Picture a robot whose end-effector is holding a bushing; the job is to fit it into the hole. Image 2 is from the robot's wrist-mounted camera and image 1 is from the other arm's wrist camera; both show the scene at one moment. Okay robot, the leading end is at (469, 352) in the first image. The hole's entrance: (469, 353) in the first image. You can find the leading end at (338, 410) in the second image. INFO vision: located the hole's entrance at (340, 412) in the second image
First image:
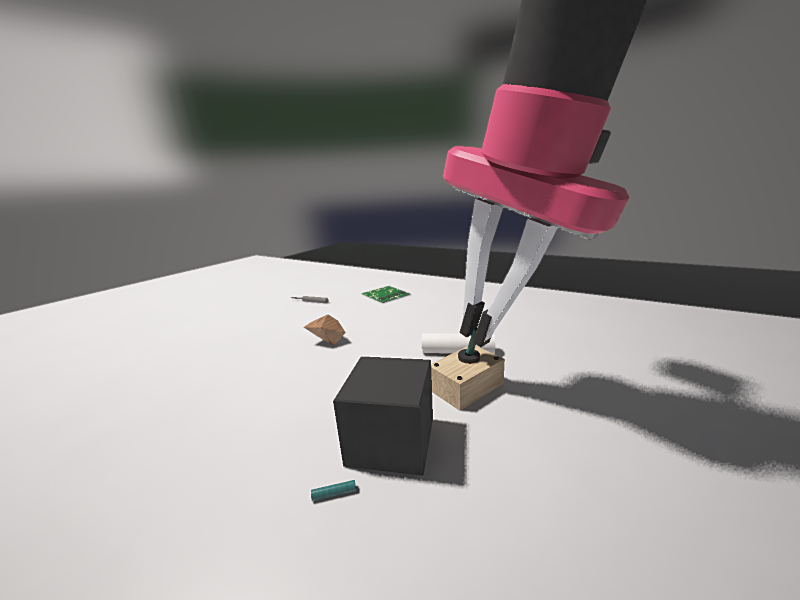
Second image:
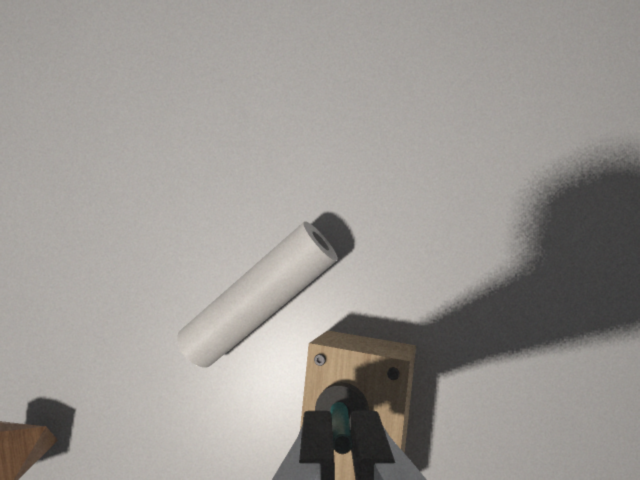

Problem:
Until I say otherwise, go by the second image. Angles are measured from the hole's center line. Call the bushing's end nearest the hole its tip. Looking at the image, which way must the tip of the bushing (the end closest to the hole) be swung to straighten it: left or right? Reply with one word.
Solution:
right

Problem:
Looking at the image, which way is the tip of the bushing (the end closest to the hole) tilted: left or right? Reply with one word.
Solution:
left

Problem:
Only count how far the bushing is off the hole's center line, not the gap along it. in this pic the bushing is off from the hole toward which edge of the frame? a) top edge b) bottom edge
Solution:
a
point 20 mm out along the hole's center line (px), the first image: (469, 334)
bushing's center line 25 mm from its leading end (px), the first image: (476, 331)
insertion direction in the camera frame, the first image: [0.05, 0.94, 0.34]
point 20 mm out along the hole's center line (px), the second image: (325, 434)
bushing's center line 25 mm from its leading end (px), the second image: (342, 441)
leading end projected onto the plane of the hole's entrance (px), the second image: (339, 409)
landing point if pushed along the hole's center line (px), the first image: (469, 353)
